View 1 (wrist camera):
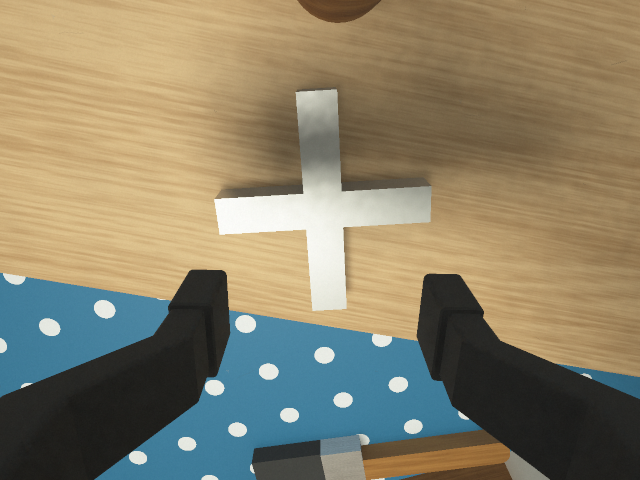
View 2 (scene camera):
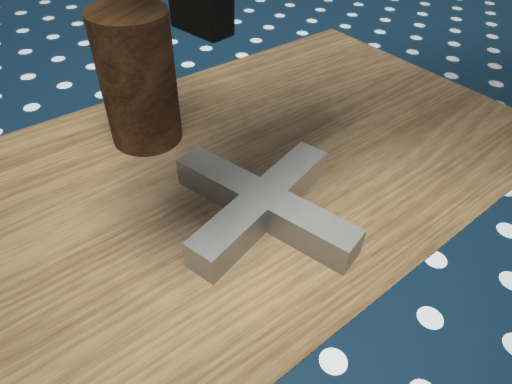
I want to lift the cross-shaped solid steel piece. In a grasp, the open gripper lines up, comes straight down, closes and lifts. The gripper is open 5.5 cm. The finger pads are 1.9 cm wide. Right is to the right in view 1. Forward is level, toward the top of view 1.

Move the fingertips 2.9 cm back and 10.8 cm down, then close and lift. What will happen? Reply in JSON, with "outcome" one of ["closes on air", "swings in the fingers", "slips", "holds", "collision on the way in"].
{"outcome": "holds"}

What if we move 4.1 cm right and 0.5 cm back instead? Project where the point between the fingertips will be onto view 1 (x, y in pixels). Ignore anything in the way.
(464, 319)

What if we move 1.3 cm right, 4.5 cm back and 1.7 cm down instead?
(358, 390)

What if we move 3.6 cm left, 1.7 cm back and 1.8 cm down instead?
(216, 323)
